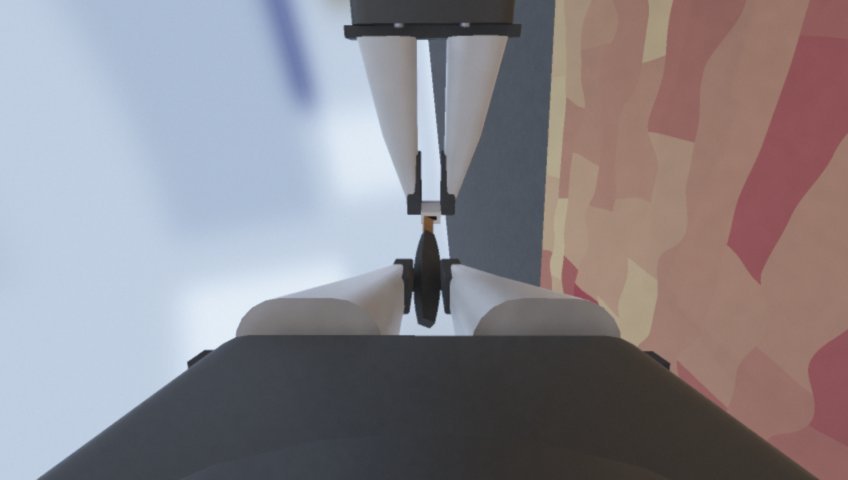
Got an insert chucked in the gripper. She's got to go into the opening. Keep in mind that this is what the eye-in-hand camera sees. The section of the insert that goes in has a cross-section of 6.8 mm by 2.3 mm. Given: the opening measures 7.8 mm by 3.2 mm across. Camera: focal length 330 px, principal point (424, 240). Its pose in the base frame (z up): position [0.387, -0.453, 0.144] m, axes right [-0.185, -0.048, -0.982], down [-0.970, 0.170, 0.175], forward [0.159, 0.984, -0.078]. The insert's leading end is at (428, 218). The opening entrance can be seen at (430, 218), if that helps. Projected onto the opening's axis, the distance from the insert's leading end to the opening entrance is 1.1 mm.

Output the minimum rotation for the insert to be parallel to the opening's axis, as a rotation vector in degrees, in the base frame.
[3, 1, 12]
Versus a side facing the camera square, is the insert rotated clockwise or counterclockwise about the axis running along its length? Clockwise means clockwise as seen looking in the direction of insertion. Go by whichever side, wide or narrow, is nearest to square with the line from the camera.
Clockwise
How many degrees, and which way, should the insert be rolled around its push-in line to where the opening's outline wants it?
32° counterclockwise.
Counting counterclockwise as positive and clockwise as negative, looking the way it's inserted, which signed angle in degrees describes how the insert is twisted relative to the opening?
-32°
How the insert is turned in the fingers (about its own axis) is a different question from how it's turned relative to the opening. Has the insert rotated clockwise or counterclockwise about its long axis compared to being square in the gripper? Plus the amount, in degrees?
31 degrees clockwise
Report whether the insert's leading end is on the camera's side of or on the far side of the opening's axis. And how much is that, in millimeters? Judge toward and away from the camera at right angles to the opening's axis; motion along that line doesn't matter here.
0 mm
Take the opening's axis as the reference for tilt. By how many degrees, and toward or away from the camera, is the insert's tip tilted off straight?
12 degrees, toward the camera.
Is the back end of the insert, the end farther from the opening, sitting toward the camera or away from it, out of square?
Away from it
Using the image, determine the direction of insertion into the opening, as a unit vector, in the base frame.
[0.56, 0.81, -0.16]
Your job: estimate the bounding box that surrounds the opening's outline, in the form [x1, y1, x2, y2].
[424, 215, 437, 220]
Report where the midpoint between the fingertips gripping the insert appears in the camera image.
(427, 272)
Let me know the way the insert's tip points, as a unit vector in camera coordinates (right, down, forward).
[0.02, -0.62, 0.79]
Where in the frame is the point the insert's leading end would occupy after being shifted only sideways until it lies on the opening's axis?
(430, 218)
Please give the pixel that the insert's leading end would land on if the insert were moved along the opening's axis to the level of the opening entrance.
(428, 218)
